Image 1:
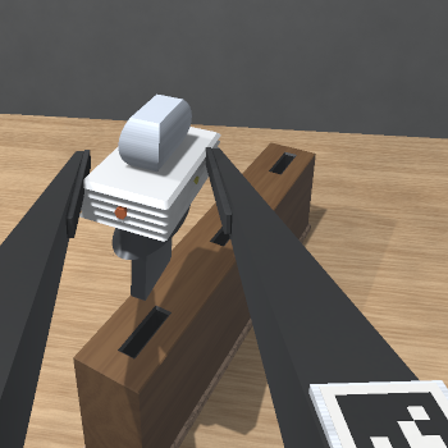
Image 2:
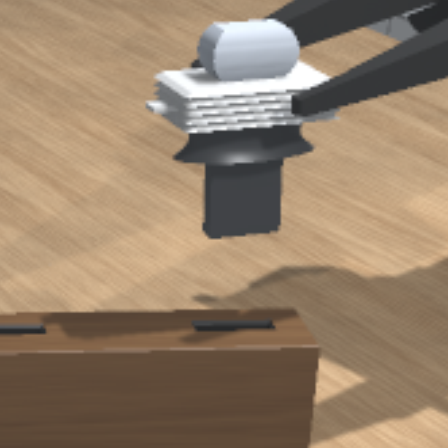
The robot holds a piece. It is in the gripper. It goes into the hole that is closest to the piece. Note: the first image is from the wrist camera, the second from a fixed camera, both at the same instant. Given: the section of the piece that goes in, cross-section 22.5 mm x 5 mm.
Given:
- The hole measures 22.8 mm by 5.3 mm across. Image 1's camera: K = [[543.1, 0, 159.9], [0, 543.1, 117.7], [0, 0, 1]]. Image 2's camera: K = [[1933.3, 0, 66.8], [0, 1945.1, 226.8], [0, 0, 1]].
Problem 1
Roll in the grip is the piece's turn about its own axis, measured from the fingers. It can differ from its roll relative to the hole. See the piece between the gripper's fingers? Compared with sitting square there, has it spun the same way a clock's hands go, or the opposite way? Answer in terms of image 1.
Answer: It has spun the same way as a clock's hands, by 24.3°.

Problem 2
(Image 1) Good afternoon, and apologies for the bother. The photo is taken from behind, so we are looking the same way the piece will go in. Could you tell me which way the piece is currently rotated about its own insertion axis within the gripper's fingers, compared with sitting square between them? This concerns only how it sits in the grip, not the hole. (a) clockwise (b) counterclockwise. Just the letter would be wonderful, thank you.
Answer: a

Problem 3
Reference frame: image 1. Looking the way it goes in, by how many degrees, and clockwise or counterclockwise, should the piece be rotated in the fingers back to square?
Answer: It should be rotated 24.3° counterclockwise back to square.

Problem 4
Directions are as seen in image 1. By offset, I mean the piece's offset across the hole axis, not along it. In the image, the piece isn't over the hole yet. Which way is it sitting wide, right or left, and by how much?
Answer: Right, 3.0 mm

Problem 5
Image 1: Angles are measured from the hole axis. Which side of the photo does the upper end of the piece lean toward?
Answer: The right.

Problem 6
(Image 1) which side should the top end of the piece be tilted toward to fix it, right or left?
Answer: left

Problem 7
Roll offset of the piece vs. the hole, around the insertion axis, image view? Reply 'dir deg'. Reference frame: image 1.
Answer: ccw 9.6

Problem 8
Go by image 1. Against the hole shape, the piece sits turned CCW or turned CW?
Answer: CCW

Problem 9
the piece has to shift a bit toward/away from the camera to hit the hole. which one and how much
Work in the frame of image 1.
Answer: away, 3.4 mm

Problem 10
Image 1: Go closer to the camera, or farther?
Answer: Farther.
